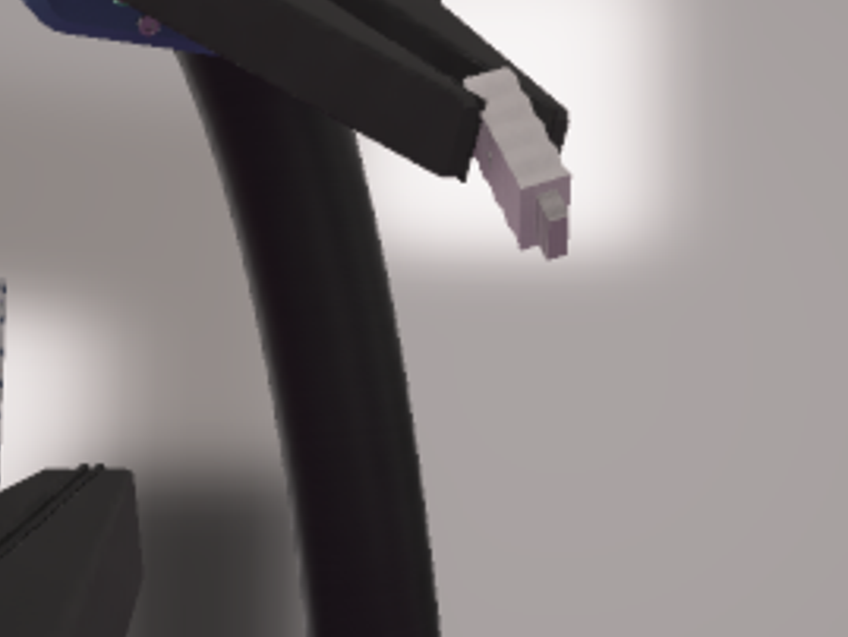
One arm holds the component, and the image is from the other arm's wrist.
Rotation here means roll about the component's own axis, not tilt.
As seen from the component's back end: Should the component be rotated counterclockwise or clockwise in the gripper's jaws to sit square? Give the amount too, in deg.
Counterclockwise, 28°
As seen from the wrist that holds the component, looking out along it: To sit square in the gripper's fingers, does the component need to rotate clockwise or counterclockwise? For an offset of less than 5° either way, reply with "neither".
Counterclockwise
